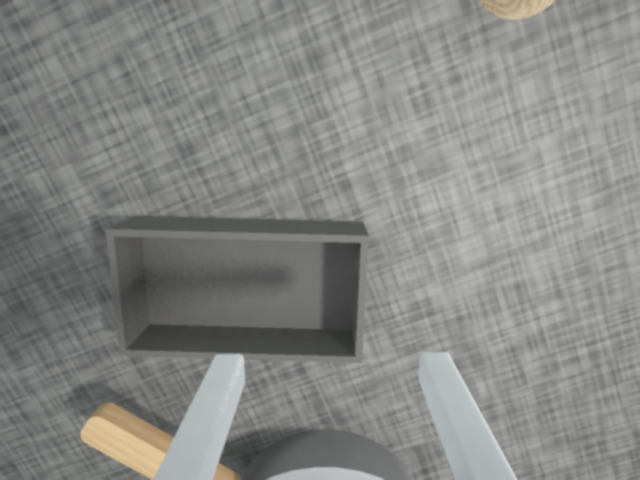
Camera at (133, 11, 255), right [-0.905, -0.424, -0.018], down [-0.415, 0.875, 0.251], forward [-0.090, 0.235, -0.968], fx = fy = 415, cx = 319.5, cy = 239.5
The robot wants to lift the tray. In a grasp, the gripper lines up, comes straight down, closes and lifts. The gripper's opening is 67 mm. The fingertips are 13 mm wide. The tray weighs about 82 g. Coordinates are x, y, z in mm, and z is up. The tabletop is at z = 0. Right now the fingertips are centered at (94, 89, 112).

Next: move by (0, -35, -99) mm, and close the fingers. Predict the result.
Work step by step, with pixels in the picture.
Open fingertips: (299, 230) and (411, 229)
Their height above the table: 13 mm
Way in: a finger hits the tray at (278, 233).
Answer: A finger hits the tray on the way in.

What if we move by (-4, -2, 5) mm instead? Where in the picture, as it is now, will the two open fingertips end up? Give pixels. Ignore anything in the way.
(255, 374) and (435, 373)

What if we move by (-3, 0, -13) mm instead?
(257, 352) and (417, 351)

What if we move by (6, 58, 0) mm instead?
(179, 473) and (338, 473)

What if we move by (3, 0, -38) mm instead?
(254, 320) and (395, 319)

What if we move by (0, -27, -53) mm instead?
(286, 265) and (421, 264)

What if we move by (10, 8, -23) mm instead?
(227, 346) and (378, 344)

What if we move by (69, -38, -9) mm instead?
(116, 200) and (296, 197)
